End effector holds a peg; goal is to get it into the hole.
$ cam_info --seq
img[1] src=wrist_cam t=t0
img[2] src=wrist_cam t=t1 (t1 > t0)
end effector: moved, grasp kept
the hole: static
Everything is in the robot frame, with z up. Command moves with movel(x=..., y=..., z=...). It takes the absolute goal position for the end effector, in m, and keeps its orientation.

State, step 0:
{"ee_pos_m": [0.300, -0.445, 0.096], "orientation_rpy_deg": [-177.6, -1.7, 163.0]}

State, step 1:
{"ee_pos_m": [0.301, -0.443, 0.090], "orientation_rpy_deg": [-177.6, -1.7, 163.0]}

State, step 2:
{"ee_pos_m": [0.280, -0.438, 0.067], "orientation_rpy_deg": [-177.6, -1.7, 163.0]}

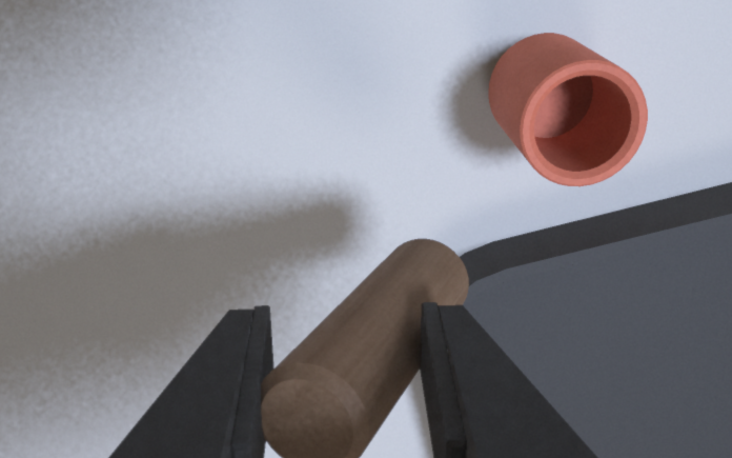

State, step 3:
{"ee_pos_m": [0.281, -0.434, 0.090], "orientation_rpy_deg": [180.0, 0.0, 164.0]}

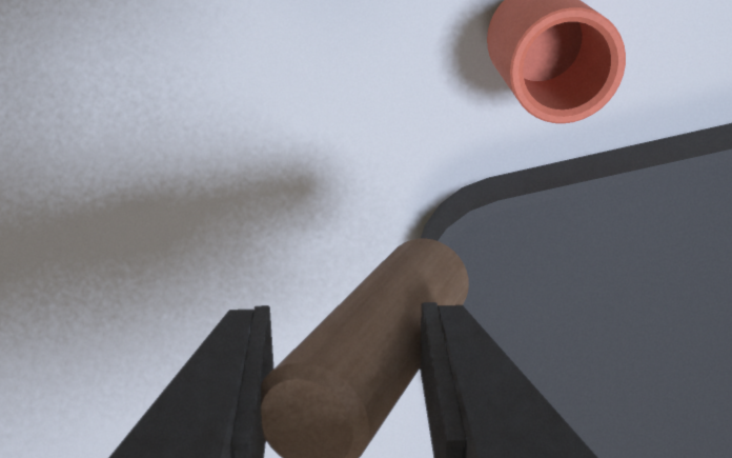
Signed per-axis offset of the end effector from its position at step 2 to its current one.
[0.001, 0.004, 0.023]

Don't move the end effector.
movel(x=0.281, y=-0.434, z=0.090)
